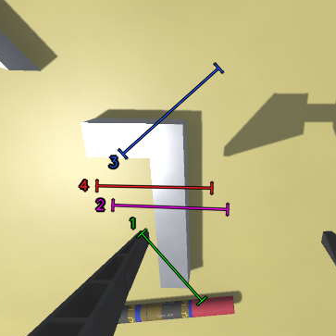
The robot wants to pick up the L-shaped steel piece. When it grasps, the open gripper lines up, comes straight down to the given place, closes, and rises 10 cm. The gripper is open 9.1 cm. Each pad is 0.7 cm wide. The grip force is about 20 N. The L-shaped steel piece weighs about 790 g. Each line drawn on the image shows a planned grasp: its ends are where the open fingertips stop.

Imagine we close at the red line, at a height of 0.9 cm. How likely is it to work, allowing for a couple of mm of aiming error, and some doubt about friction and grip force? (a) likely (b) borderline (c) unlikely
a
